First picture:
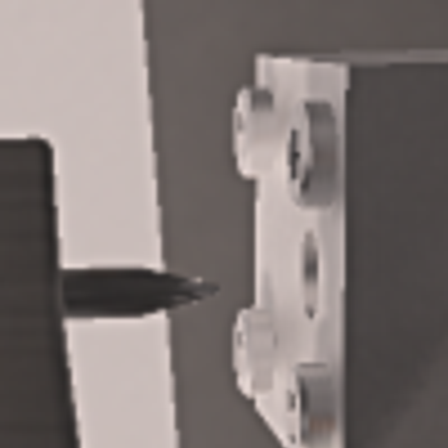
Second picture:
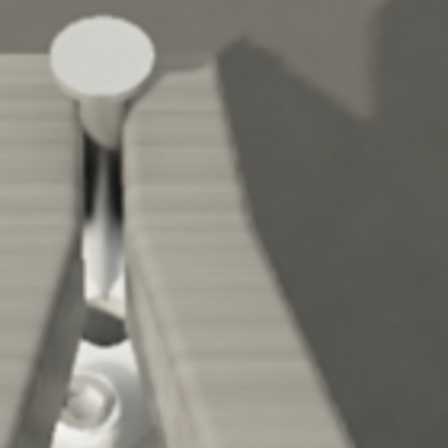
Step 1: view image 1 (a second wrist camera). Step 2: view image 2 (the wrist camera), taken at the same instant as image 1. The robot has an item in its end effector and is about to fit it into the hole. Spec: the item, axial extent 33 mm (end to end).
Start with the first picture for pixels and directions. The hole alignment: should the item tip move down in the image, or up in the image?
Up
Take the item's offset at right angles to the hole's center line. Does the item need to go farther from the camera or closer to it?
Farther from the camera, by 0.7 mm.
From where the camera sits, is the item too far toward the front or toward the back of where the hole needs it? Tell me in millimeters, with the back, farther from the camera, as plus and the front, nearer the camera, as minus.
-0.7 mm
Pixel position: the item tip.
[218, 289]
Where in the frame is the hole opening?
[309, 273]
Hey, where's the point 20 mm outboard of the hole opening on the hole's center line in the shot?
[3, 282]
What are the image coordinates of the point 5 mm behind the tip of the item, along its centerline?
[140, 292]
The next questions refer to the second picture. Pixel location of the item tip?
[105, 297]
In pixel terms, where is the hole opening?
[105, 321]
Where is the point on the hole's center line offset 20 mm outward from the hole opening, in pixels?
[103, 198]
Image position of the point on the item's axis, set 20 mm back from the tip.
[103, 165]
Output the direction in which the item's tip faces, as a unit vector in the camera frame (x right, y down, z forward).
[0.03, 0.57, 0.82]
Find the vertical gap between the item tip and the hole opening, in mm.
6.1 mm
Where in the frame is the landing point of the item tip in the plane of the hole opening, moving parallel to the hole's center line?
[105, 331]
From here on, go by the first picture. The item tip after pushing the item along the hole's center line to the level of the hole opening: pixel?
[312, 287]
